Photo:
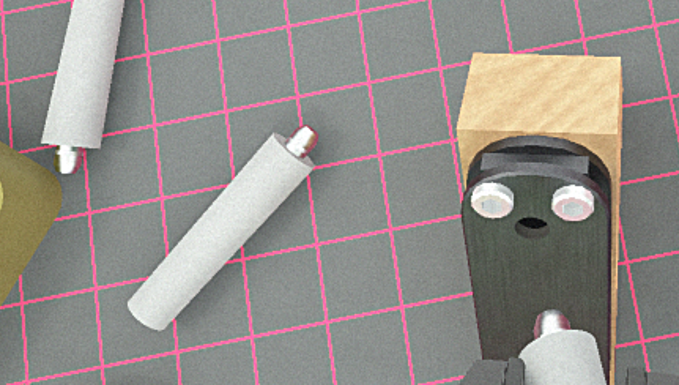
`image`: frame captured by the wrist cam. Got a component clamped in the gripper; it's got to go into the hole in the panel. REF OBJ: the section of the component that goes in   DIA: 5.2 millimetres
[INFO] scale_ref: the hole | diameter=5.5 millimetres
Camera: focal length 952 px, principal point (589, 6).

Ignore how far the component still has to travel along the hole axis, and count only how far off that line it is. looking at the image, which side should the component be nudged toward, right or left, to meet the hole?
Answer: left
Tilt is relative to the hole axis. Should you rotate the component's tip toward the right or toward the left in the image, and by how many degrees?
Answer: Toward the right, 18°
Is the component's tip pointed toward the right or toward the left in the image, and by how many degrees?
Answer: Toward the left, 18°
